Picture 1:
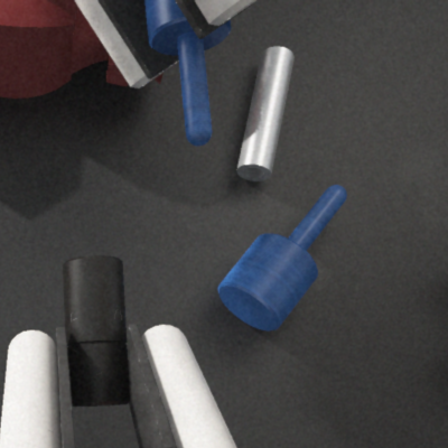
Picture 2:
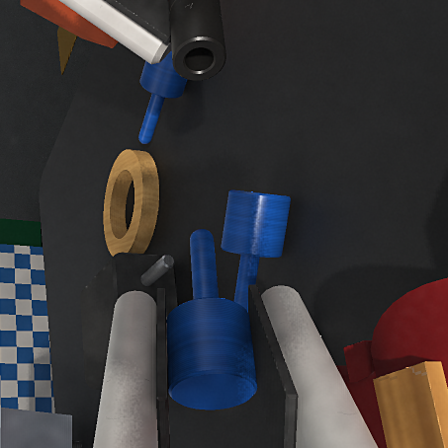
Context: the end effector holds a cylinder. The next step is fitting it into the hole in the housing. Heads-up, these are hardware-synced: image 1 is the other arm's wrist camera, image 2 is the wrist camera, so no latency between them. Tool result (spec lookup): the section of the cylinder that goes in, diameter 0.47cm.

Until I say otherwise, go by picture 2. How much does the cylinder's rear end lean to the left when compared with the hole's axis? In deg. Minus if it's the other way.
0.2

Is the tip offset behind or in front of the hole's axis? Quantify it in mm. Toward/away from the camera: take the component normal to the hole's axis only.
Behind, 23 mm

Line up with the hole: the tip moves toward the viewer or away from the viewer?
Toward

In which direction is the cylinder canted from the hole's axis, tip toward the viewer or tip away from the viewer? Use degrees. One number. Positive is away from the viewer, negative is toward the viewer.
2.4

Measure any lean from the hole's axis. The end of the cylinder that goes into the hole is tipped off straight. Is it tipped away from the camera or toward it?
away
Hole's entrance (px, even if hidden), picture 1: [92, 261]
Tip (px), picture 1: [200, 145]
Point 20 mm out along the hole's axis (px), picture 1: [86, 146]
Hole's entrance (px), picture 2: [199, 60]
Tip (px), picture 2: [201, 231]
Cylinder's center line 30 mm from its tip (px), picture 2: [210, 364]
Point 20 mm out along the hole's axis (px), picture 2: [206, 138]
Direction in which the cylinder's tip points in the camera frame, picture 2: [0.02, -0.83, 0.56]
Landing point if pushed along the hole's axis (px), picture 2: [194, 147]
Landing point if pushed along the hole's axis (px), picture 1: [208, 267]
